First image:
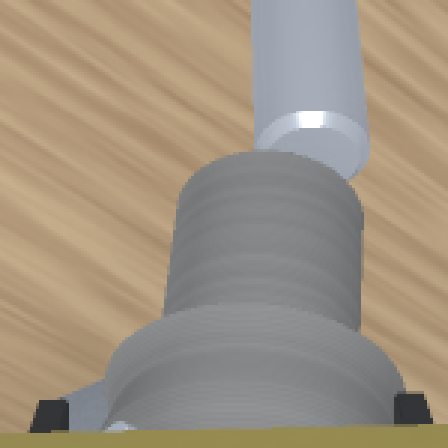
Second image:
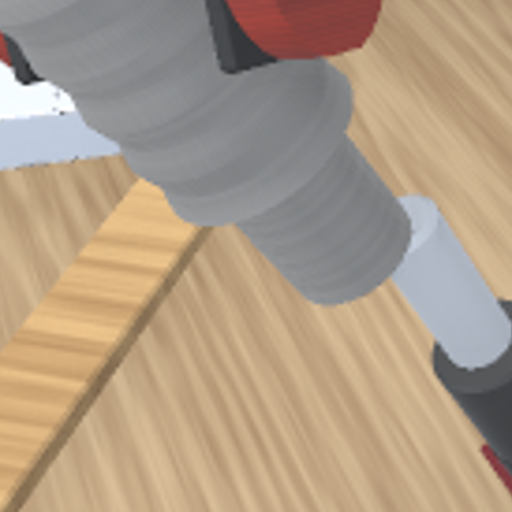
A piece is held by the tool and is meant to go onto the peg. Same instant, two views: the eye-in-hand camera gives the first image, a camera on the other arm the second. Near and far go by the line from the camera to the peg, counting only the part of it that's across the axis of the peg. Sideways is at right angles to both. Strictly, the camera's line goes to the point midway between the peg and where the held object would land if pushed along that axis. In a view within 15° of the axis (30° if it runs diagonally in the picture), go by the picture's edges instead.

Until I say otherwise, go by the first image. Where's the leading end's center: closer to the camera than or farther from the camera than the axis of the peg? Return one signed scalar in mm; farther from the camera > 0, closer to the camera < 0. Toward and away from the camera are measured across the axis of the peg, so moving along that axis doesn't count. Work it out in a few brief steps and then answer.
The first image: leading end at (270, 213), peg at (312, 160)
The second image: leading end at (354, 253), peg at (398, 220)
Let g be the gap along the axis, d the offset away from the first image's camera, and s the offset to the right in the first image
s ≈ -3.5 mm
In the first image it looks 4.0 mm out along the axis: 0.72 g + 0.69 d + 0.01 s = 4.0
In the second image it looks -0.3 mm out along the axis: 0.75 g - 0.48 d - 0.45 s = -0.3
Solving: g = 0.7 mm, d = 5.1 mm
Answer: 5.1
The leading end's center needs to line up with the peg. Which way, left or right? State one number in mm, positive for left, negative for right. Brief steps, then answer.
Leading end at (270, 213), peg at (312, 160)
Gap along the axis ≈ 0.8 mm
Pushed straight on, it lands at (270, 206)
Its miss has a component of 44.8 px left
Scale that way ≈ 12.86 px/mm
Offset = 44.8 / 12.86 = 3.5 mm
Answer: -3.5
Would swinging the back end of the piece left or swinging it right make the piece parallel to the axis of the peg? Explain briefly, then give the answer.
Leading end at (270, 213)
10 mm back along its center line: (262, 312)
If it were straight, that would be at (273, 313)
The difference has a component of 11.5 px left
At about 13.42 px/mm, that's 11.5 / 13.42 = 0.9 mm
Its back end leans asin(0.9 / 10) = 5° that way, so its leading end points right
Answer: right
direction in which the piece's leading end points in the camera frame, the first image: [0.06, -0.73, 0.68]
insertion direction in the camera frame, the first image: [-0.03, -0.74, 0.67]
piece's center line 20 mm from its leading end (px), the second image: (246, 127)
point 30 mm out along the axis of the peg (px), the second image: (257, 16)
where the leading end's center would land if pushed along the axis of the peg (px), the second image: (357, 257)
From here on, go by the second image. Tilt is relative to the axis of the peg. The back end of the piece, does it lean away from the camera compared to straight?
Yes
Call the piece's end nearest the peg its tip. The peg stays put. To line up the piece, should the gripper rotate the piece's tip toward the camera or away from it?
Rotate the tip 4° away from the camera.
